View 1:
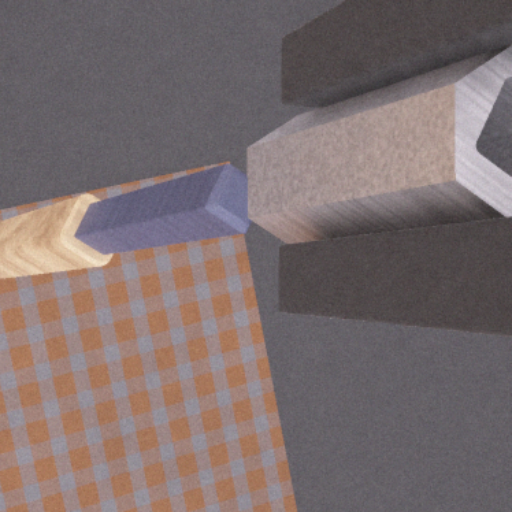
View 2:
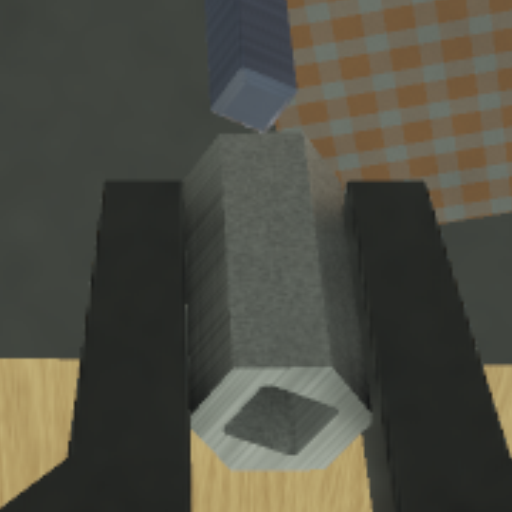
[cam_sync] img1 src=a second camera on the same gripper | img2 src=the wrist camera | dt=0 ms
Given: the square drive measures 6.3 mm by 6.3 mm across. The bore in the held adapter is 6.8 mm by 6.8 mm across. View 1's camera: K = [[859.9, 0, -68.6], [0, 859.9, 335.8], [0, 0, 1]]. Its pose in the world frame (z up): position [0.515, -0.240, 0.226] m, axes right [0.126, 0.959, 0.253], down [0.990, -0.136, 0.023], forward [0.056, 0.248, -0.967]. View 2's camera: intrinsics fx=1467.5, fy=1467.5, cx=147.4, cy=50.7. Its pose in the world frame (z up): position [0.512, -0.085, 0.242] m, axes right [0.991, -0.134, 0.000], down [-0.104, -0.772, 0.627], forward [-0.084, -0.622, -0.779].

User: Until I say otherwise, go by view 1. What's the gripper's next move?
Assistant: It's lined up and straight, so guide it straight on.
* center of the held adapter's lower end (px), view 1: [297, 184]
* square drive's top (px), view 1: [240, 197]
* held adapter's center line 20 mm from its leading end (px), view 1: [455, 148]
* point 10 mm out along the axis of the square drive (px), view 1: [296, 185]
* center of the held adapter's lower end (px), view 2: [260, 182]
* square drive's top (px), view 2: [254, 107]
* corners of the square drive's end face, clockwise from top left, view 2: [244, 78], [292, 98], [263, 135], [216, 115]
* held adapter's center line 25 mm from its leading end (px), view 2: [279, 410]
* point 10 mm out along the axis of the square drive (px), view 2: [260, 180]
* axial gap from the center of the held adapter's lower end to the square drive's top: 10.2 mm
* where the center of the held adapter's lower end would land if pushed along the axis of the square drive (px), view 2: [253, 108]
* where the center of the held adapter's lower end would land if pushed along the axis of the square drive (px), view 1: [239, 196]
